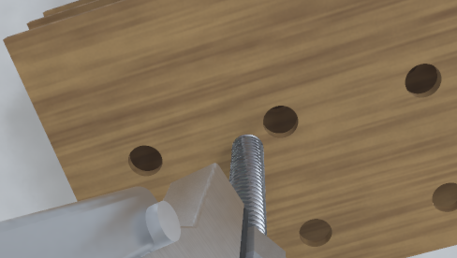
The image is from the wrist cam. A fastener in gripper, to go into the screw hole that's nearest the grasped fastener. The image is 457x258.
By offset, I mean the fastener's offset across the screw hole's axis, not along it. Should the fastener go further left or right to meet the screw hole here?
right

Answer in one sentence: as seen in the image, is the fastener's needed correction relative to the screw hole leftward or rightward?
Its needed correction is rightward.

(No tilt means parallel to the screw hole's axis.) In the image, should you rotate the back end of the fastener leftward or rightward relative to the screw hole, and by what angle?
Rightward, 3°

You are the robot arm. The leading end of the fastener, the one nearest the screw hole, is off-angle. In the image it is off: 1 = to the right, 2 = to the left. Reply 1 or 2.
1

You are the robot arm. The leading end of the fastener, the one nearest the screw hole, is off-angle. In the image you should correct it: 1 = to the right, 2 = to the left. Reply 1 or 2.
2

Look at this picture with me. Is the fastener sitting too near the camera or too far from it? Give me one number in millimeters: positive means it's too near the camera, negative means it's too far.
-3.2 mm

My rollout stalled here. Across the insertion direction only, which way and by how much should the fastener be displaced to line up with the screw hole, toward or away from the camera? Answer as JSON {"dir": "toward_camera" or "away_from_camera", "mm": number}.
{"dir": "toward_camera", "mm": 3.2}
